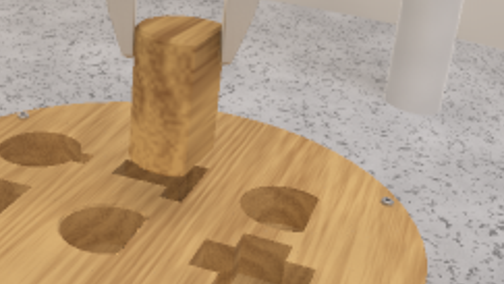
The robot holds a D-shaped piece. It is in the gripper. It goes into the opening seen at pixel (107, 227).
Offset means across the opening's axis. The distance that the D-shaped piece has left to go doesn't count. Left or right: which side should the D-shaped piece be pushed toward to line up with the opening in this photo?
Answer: left
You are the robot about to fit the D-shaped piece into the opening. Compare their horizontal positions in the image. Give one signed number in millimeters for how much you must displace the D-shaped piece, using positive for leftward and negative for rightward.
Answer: +24.2 mm
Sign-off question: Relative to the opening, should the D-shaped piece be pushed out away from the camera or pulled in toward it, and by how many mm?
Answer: In toward the camera, 21.1 mm
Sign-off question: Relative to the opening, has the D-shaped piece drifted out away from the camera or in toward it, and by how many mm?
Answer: Out away from the camera, 21.1 mm
